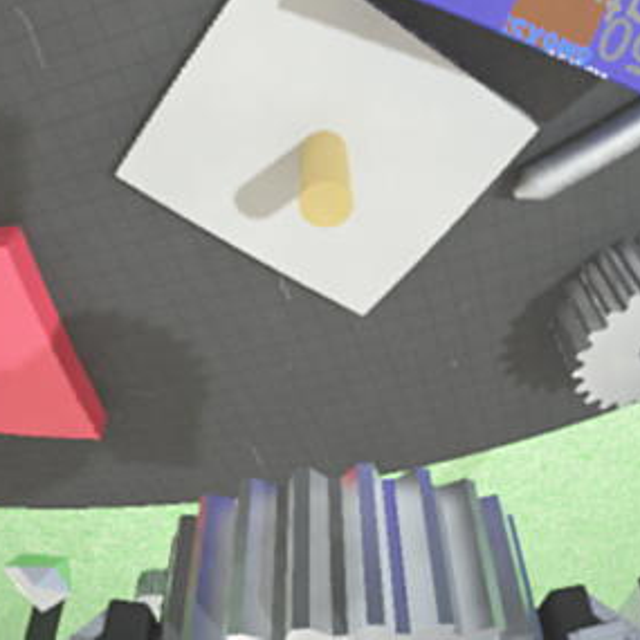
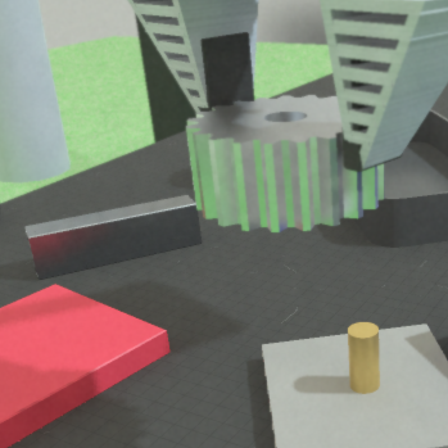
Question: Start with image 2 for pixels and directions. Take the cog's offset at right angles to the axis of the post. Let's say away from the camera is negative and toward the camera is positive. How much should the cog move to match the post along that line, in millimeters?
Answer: -23 mm
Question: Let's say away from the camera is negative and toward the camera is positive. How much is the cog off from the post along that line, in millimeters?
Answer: +23 mm
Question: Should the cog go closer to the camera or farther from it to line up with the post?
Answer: Farther
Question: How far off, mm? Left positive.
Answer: 21 mm
